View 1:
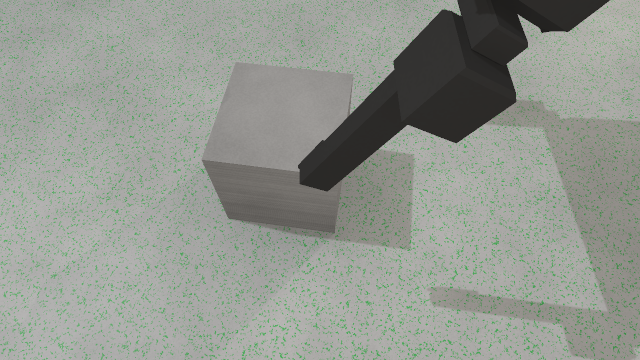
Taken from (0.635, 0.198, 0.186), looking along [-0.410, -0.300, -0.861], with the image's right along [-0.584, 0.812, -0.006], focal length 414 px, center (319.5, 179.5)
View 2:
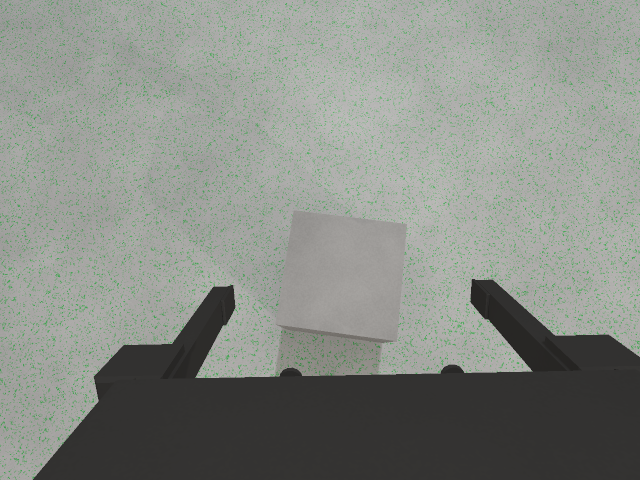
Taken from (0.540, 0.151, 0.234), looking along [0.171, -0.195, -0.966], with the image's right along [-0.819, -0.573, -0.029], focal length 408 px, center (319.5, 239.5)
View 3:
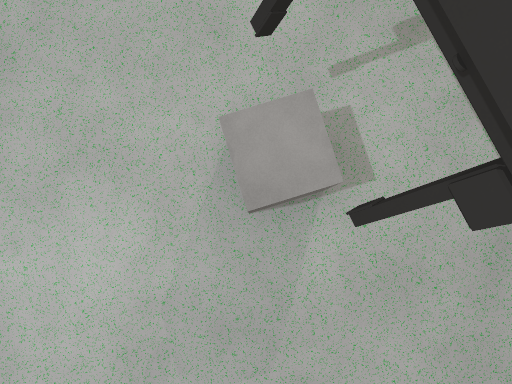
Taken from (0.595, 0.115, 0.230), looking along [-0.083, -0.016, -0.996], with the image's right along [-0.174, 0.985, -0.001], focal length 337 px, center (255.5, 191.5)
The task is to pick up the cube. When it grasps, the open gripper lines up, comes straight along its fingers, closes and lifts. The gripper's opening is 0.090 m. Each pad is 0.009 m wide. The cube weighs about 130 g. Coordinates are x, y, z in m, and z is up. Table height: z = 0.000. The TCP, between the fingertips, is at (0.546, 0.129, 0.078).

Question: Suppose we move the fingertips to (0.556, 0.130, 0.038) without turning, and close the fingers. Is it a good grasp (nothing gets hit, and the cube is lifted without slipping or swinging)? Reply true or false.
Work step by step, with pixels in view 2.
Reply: Open fingertips: (236, 295) and (424, 291)
Their height above the table: 0.038 m
Way in: clear.
The fingers overlap it by 0.020 m from their tips.
Width at the pads: 0.055 m
Once gripped, the pads press on it about 10° from head-on.
Weight: about 130 g
Center of mass: (341, 282)
The pads can hold that.
Answer: true
